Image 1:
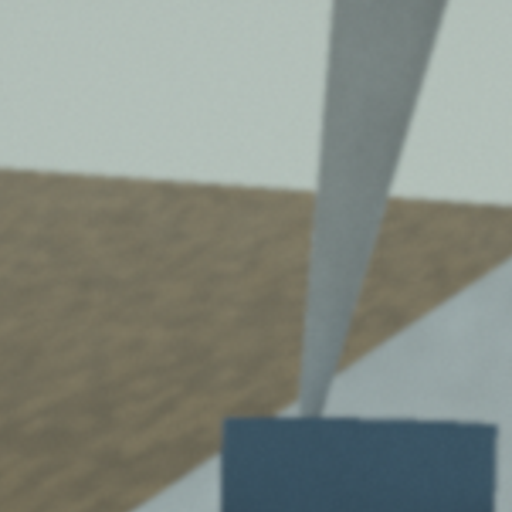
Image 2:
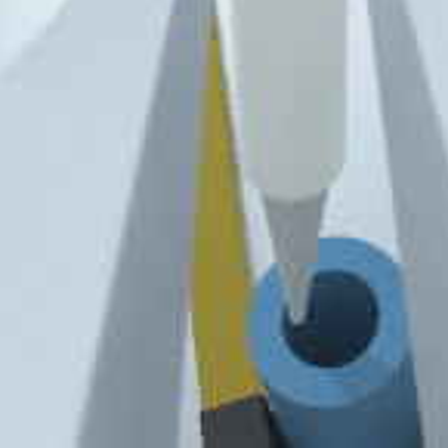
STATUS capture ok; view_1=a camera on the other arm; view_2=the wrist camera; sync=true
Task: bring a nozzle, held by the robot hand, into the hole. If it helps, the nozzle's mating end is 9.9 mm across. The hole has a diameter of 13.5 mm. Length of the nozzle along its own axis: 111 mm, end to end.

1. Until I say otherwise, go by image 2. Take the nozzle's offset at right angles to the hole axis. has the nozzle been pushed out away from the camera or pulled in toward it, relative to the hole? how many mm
pushed out away from the camera, 1.8 mm

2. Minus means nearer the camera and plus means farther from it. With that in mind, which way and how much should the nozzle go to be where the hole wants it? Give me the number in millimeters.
-1.8 mm

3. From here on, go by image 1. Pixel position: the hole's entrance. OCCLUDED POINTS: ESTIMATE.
(359, 422)

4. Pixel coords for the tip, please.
(308, 417)

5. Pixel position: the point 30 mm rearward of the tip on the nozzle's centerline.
(377, 61)

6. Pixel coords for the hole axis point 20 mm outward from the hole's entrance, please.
(366, 180)

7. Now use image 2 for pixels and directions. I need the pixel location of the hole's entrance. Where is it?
(330, 317)

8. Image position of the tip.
(297, 316)

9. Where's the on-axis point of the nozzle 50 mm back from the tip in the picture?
(291, 89)

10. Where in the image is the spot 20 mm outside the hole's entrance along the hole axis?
(304, 238)

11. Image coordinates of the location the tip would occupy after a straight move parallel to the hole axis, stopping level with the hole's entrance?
(297, 318)

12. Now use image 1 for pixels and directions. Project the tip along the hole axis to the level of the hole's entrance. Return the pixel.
(308, 421)
